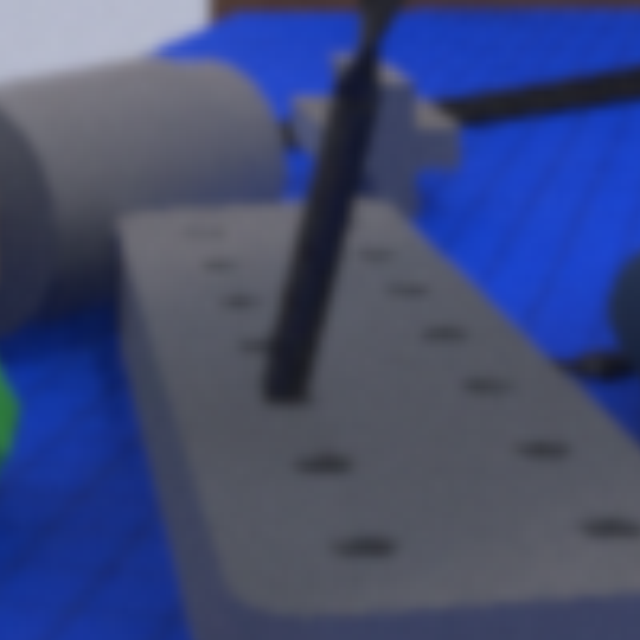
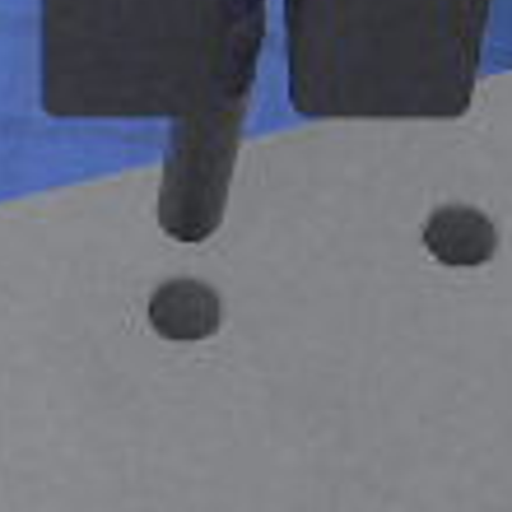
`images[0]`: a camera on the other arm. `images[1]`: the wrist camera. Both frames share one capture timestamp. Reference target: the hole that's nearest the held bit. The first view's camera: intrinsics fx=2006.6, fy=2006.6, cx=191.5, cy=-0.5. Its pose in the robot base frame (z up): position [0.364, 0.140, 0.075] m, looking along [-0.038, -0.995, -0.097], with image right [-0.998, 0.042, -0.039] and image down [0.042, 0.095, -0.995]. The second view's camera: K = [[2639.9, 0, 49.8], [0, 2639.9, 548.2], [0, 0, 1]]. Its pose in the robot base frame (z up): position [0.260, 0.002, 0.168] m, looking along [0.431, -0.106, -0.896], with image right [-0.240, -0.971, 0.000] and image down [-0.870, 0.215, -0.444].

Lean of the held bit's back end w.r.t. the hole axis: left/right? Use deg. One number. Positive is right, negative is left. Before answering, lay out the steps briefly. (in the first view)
Leading end at (281, 394)
30 mm back along its center line: (364, 64)
If it were straight, that would be at (269, 53)
The difference has a component of 93.6 px right
At about 11.72 px/mm, that's 93.6 / 11.72 = 8.0 mm
Its back end leans asin(8.0 / 30) = 15° that way, so its leading end points left
Answer: 15

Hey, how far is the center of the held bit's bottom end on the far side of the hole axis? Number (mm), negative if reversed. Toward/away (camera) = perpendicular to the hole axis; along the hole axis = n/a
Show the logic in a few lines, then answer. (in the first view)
The first view: leading end at (281, 394), hole at (324, 462)
The second view: leading end at (189, 212), hole at (185, 307)
Let g be the gap along the axis, d the offset away from the first view's camera, and s the offset to the right in the first view
s ≈ -3.5 mm
In the first view it looks 5.9 mm out along the axis: 0.95 g + 0.32 d = 5.9
In the second view it looks -0.3 mm across the axis (right is positive): 0.97 d + 0.25 s = -0.3
Solving: g = 6.0 mm, d = 0.6 mm
Answer: 0.6

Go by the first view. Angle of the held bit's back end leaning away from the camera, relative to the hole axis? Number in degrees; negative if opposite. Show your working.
If it were straight, the held bit would be seen about 73° from end-on
It's seen about 72° from end-on
Its back end leans 73 - 72 = 1° toward the camera, so its leading end points away from the camera
Answer: -1
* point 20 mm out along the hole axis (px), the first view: (316, 237)
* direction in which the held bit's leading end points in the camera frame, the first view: [-0.23, 0.96, 0.14]
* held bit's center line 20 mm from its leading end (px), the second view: (210, 104)
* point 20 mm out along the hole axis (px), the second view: (201, 131)
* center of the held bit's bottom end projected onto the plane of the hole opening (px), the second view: (185, 262)
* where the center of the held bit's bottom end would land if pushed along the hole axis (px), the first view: (284, 461)
